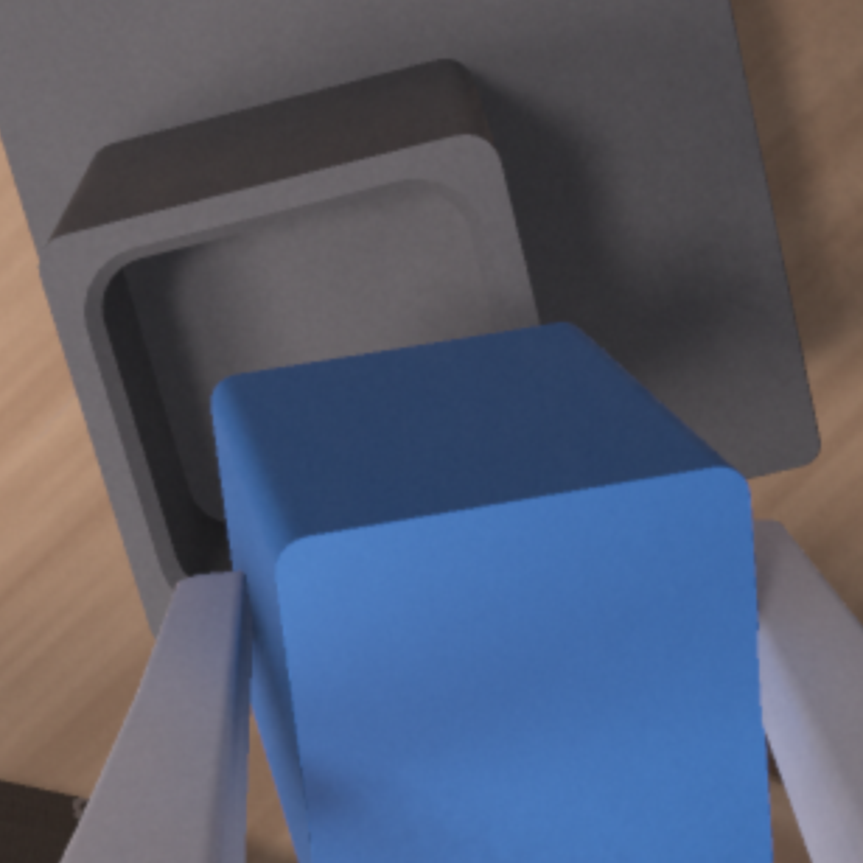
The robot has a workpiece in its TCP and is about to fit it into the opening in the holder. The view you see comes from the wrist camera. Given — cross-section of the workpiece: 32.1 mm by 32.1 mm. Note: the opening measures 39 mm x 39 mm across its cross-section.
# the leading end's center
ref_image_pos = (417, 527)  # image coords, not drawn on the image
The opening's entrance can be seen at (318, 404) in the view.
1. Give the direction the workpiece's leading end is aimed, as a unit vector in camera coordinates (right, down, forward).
[-0.15, -0.24, 0.96]
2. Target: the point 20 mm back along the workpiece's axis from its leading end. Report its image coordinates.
(475, 623)
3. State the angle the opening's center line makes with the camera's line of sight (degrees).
20
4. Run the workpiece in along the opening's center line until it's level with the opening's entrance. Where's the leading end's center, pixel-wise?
(404, 377)
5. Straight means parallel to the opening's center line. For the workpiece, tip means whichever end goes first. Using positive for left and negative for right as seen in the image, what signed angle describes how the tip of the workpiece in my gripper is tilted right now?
10°
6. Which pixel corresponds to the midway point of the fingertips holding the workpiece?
(478, 575)
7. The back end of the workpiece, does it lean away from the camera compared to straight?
No
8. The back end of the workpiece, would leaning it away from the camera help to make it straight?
Yes
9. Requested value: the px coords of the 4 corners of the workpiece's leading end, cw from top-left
(207, 378), (585, 318), (614, 666), (255, 731)
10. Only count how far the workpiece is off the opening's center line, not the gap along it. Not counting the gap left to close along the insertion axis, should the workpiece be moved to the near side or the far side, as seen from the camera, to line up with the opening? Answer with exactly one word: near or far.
far
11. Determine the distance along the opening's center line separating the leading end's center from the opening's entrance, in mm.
38.5
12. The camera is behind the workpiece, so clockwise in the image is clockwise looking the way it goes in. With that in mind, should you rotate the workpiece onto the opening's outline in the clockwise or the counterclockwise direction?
Rotate it in the counterclockwise direction.
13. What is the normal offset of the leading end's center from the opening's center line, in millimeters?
9.4
